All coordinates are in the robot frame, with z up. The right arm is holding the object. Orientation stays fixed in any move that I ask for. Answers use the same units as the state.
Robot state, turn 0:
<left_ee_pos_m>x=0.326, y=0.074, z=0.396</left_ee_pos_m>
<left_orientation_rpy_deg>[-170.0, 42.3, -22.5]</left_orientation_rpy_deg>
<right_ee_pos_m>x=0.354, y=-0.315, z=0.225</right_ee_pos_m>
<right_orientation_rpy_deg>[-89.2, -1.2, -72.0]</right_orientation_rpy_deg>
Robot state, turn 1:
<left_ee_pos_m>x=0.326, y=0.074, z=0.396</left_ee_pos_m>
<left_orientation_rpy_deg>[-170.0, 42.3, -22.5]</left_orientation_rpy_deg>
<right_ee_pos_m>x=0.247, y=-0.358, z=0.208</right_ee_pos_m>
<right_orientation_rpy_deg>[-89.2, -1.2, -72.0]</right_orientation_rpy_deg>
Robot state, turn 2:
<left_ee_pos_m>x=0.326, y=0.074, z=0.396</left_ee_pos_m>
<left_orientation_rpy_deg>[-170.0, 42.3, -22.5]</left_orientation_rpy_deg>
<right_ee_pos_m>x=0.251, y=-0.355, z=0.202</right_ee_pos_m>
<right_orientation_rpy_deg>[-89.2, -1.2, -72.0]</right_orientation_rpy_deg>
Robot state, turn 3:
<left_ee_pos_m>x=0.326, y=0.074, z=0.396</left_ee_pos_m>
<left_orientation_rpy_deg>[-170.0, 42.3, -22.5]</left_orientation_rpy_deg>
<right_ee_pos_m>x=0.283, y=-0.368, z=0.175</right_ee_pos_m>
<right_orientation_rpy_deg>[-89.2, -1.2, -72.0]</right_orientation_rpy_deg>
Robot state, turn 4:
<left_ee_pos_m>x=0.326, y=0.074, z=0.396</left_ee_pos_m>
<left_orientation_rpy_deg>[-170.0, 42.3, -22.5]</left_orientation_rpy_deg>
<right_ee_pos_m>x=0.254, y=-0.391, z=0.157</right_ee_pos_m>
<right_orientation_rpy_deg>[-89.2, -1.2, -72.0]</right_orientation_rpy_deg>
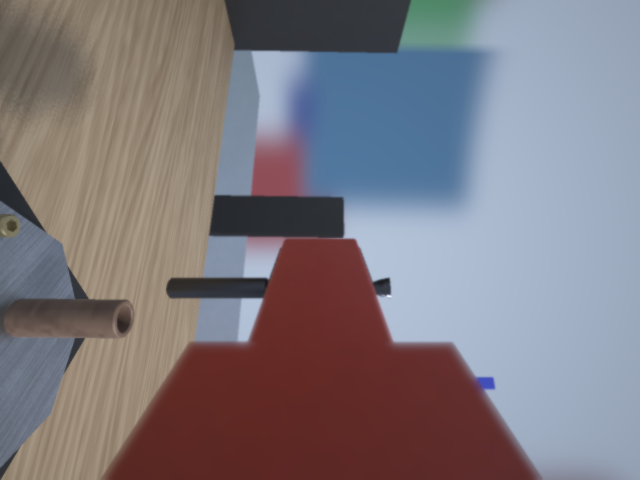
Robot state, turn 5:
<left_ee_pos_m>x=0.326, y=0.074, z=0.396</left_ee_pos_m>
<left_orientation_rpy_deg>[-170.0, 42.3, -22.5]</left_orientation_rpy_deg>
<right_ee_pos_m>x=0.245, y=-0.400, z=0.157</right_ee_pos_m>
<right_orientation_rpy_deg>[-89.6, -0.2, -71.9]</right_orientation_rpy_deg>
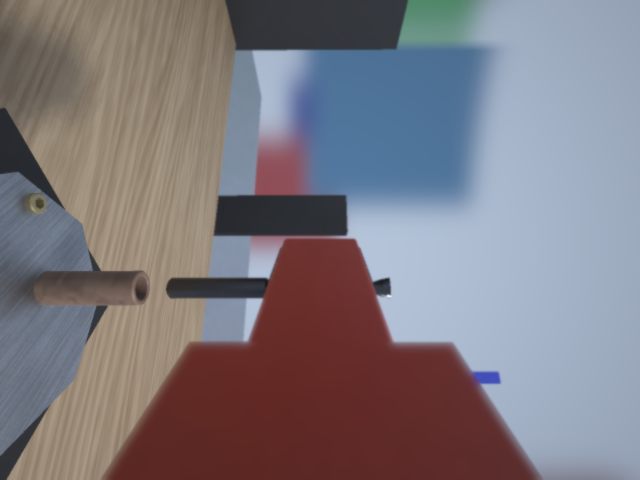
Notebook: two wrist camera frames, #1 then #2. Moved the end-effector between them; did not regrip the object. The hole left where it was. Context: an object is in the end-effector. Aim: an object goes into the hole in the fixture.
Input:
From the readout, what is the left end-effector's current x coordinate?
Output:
0.326
